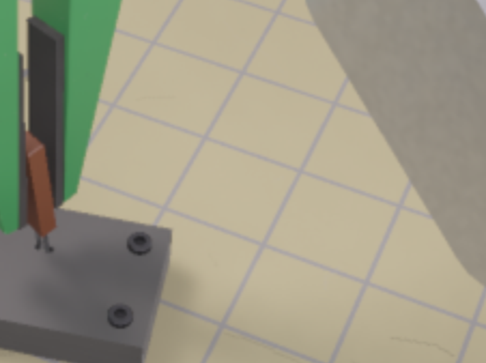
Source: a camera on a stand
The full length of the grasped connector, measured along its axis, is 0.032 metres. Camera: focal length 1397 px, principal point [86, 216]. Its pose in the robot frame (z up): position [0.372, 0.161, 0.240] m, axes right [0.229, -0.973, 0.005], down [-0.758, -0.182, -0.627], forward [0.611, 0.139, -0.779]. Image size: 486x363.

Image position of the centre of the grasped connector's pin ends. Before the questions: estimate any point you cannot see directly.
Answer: [43, 247]

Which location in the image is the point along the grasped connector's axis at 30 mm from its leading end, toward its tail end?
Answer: [26, 148]

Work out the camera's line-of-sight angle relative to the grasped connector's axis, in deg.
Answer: 36°

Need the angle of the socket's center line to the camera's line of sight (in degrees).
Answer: 38°

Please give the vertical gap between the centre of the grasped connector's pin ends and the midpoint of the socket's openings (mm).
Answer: 0.2 mm

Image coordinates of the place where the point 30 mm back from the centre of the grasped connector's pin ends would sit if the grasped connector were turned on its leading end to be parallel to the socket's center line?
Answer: [40, 144]

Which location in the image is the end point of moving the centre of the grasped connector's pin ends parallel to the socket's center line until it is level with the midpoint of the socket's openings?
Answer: [43, 247]

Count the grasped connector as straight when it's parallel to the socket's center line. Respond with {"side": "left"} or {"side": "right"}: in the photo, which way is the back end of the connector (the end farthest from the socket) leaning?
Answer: {"side": "left"}

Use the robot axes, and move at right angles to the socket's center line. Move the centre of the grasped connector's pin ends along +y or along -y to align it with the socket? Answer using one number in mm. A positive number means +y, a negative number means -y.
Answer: -0.1

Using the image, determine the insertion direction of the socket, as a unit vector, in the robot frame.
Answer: [0.00, 0.00, -1.00]

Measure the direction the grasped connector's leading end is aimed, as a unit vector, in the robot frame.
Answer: [0.05, -0.07, -1.00]

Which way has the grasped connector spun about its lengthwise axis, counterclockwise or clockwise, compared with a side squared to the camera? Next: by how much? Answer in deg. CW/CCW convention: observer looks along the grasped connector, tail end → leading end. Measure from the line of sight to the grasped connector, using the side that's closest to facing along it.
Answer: Can't tell exactly from this view: probably between 2° counterclockwise and 37° counterclockwise. I'd look again from closer, or from another side.

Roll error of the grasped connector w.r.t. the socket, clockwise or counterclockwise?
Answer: clockwise

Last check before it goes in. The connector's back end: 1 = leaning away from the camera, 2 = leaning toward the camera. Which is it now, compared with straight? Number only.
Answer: 2
